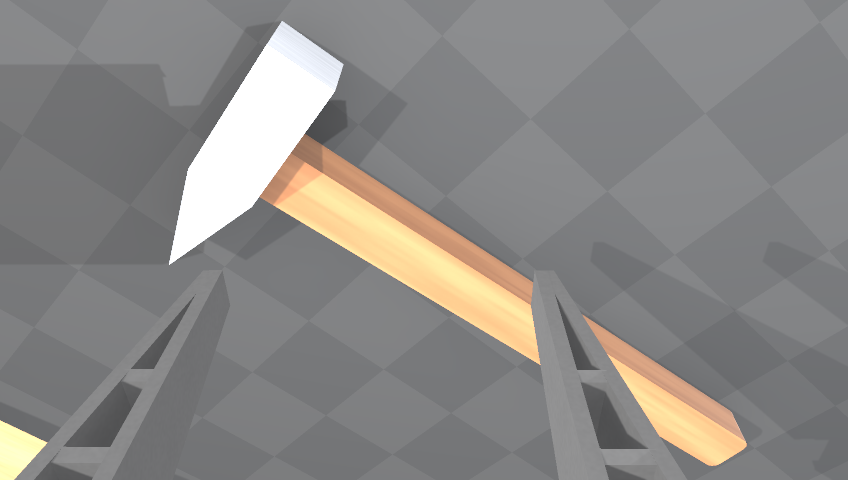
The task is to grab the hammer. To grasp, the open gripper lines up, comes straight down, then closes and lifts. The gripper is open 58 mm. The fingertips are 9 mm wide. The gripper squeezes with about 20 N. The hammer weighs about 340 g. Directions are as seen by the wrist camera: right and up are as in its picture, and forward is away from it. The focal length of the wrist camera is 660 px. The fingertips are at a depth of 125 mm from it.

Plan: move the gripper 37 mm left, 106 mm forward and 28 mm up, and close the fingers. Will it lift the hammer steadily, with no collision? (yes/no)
no

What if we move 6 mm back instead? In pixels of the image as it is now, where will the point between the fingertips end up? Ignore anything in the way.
[376, 290]

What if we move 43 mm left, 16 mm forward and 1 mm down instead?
[183, 288]
